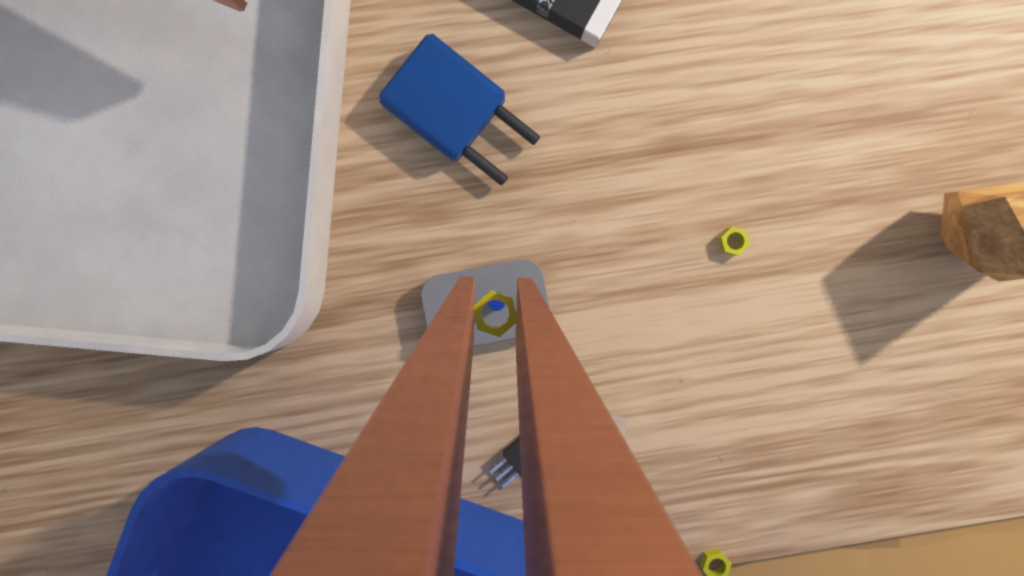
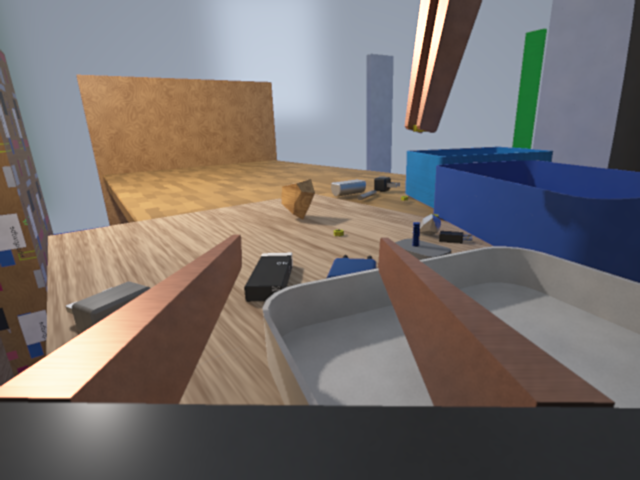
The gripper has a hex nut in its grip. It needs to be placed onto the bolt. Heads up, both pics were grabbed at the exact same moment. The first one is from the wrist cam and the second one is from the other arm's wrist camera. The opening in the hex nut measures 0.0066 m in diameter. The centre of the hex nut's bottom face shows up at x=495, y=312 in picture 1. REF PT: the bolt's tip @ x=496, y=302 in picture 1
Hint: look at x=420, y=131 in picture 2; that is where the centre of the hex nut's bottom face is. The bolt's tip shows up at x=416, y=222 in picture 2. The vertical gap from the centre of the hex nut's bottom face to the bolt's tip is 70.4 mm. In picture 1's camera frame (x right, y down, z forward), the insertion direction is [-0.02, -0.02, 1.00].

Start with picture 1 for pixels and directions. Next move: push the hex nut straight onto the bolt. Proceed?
Yes. It's lined up and straight, so slide it straight on.
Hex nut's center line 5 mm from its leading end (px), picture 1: x=495, y=314
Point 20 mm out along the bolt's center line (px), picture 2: x=417, y=198
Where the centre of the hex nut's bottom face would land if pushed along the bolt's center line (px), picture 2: x=416, y=222
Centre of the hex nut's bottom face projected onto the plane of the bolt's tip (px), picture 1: x=495, y=301
